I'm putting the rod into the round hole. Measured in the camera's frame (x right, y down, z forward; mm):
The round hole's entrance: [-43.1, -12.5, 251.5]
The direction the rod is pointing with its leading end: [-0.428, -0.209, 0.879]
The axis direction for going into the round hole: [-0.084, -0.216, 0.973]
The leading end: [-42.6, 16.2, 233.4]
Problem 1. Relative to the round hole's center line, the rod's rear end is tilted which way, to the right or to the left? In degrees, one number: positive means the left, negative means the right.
-20.5

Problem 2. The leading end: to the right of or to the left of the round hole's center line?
left

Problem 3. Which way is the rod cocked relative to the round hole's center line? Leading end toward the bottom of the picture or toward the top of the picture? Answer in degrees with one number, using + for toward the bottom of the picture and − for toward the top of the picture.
-0.8

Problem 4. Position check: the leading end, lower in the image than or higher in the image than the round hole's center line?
lower
